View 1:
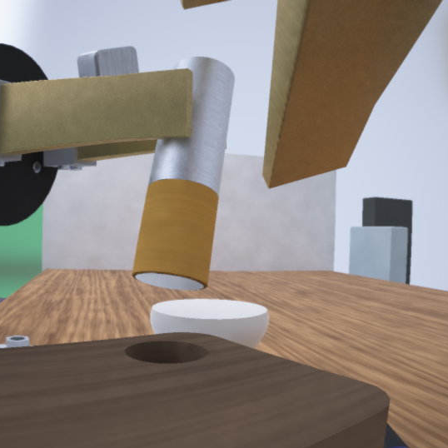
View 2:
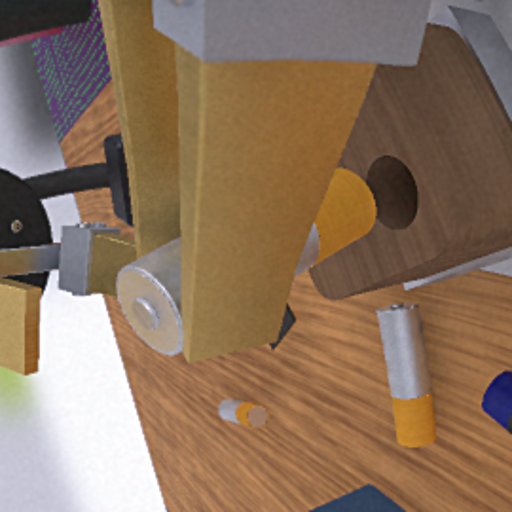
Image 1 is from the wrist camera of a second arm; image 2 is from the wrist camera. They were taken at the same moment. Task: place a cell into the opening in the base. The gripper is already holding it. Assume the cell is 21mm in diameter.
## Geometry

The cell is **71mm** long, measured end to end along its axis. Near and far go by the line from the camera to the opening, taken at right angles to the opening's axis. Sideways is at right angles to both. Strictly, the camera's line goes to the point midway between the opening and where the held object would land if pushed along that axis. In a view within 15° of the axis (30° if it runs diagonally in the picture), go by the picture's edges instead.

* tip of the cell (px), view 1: (169, 282)
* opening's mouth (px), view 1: (166, 351)
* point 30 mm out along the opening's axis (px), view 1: (167, 242)
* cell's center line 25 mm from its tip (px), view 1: (182, 198)
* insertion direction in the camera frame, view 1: [-0.03, 1.00, 0.02]
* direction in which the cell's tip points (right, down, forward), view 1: [-0.10, 0.95, -0.30]
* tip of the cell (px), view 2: (344, 202)
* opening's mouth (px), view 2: (391, 193)
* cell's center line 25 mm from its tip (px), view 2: (287, 231)
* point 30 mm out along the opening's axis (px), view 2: (307, 205)
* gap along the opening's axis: 19.0 mm
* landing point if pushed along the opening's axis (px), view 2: (395, 196)
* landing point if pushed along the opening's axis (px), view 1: (168, 349)
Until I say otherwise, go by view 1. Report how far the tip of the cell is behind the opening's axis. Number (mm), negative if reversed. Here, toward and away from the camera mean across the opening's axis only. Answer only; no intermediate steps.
1.7
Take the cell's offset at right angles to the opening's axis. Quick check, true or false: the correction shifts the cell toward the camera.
True
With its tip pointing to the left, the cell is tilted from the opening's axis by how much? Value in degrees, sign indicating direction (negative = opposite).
7
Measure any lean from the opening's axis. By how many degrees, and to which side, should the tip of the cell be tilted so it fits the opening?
7° to the right
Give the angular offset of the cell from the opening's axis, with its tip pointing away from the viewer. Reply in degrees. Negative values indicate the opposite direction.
-18
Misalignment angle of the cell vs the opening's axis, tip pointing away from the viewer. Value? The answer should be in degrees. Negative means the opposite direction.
-18
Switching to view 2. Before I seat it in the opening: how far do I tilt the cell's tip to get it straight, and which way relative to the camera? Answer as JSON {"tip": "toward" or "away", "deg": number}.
{"tip": "toward", "deg": 16}
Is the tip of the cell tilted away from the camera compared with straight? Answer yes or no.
yes
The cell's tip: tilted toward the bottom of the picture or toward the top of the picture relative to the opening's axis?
up
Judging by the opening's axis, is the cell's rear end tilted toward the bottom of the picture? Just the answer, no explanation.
yes
